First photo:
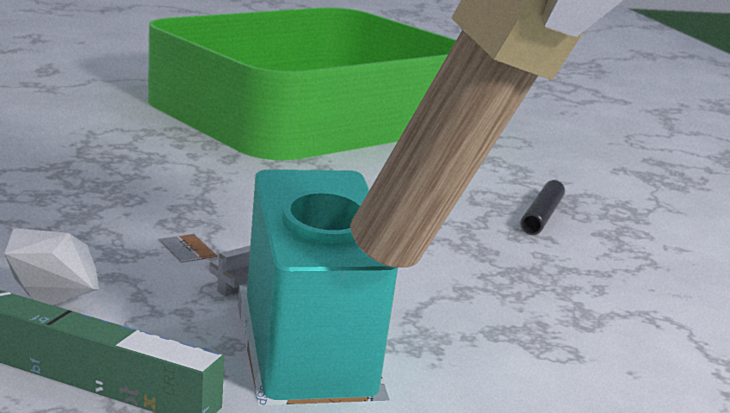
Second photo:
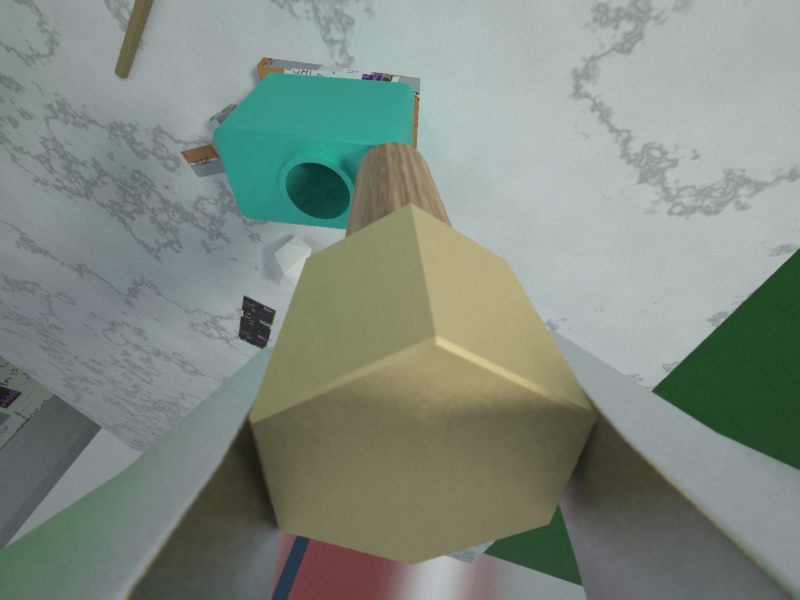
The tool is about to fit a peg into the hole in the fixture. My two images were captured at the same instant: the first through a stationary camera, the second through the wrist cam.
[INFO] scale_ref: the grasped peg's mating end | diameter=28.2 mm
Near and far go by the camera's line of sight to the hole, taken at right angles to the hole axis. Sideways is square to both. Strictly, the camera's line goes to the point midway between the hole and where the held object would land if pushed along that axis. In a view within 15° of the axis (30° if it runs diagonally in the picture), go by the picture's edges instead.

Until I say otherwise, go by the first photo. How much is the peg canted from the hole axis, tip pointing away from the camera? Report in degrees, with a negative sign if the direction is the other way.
6
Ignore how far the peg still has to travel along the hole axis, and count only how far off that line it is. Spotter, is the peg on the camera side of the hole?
Yes
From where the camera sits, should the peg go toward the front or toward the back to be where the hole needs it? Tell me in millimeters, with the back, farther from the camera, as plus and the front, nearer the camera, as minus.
+30 mm
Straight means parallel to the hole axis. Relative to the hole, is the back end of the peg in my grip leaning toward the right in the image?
Yes
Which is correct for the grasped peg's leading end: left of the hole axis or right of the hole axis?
Right
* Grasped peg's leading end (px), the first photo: [383, 243]
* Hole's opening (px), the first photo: [327, 211]
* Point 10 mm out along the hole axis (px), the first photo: [329, 188]
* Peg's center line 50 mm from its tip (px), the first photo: [448, 137]
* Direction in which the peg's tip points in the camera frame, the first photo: [-0.43, 0.73, 0.53]
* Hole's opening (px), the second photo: [317, 192]
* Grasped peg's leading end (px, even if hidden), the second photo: [393, 179]
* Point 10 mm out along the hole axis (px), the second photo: [311, 206]
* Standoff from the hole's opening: 6 mm
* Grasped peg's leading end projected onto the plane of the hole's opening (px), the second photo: [395, 170]
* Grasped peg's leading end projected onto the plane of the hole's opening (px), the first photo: [381, 258]
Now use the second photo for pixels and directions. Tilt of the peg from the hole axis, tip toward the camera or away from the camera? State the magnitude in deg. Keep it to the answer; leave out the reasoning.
Away, 20°
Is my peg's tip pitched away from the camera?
Yes.
